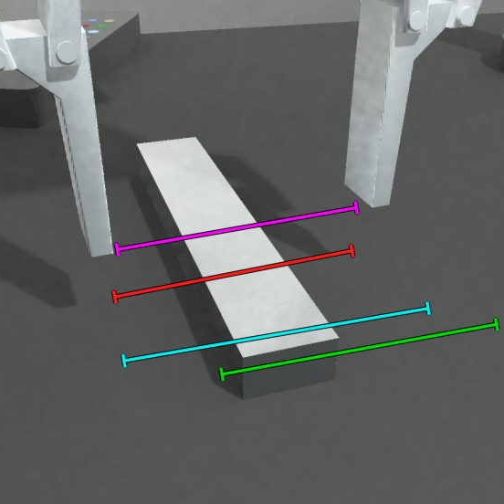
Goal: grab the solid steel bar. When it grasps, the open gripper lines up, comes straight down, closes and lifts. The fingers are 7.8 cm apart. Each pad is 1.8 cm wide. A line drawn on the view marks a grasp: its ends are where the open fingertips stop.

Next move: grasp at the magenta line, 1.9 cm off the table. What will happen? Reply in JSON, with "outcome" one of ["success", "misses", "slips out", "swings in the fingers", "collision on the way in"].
{"outcome": "misses"}
